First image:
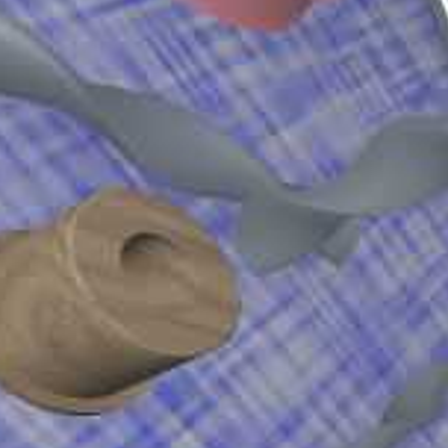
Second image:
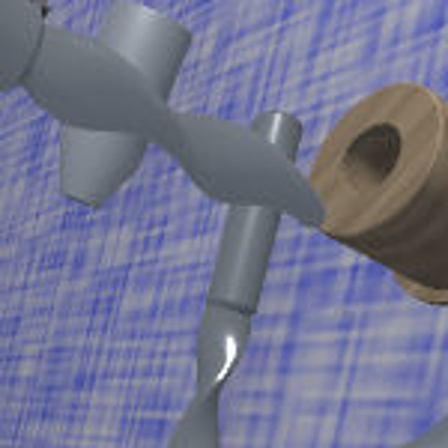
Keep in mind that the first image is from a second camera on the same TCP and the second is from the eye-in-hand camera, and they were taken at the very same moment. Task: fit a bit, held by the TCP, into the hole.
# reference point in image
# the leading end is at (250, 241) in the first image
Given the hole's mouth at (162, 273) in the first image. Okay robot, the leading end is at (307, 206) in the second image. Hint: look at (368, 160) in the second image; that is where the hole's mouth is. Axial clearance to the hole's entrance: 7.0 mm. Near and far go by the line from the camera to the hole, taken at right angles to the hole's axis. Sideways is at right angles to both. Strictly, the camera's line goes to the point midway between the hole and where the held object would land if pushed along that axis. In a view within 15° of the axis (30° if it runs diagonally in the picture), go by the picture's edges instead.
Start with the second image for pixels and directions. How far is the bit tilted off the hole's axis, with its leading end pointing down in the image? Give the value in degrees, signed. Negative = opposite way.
0
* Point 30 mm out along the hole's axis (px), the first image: (318, 192)
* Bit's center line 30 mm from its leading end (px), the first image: (410, 161)
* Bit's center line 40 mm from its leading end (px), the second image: (72, 79)
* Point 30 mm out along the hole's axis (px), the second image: (210, 65)
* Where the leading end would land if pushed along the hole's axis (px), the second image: (341, 224)
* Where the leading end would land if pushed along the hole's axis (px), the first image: (217, 258)
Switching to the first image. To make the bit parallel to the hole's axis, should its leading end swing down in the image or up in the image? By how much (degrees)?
0°
